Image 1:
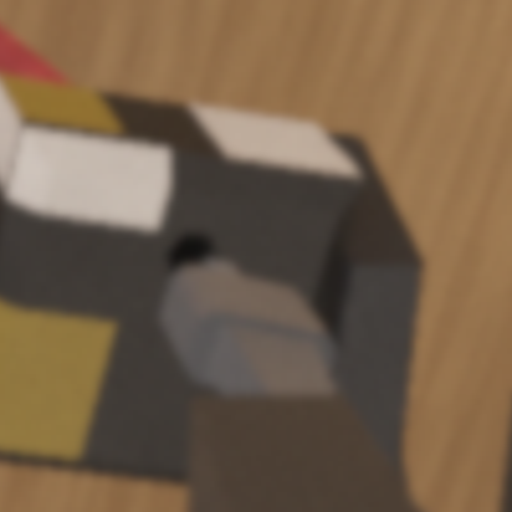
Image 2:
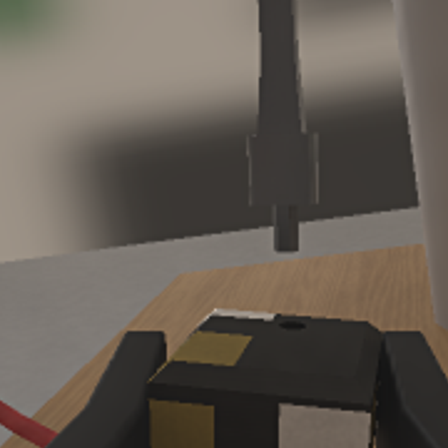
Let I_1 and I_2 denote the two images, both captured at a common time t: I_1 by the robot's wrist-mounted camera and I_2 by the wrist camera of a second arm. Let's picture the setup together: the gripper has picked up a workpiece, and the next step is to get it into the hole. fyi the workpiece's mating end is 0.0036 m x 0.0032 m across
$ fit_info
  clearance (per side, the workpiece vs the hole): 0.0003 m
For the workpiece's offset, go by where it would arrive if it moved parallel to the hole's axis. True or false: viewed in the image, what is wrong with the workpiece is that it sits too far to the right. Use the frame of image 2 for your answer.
False

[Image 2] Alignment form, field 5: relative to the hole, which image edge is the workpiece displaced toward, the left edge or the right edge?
Left edge

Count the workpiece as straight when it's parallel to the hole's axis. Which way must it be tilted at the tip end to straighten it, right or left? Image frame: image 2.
left

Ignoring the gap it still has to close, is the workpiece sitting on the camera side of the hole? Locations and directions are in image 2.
No

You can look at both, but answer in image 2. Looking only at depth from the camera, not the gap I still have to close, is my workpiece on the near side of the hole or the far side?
It's on the far side.

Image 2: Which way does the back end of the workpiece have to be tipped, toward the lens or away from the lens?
Toward the lens

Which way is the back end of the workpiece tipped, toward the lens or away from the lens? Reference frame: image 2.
Away from the lens

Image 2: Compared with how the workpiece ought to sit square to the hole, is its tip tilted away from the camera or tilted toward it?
Toward it
